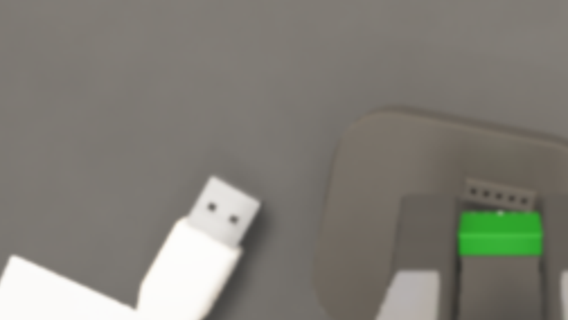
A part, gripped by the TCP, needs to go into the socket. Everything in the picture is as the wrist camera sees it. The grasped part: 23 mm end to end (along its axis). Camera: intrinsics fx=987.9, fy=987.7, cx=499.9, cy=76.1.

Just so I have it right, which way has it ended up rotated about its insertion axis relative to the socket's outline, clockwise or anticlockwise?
Anticlockwise
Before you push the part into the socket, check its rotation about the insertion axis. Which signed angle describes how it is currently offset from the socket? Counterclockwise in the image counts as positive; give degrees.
+11°
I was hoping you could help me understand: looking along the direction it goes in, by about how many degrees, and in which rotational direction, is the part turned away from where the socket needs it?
11° counterclockwise
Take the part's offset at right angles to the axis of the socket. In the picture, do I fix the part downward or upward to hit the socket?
Fix it upward in the picture.
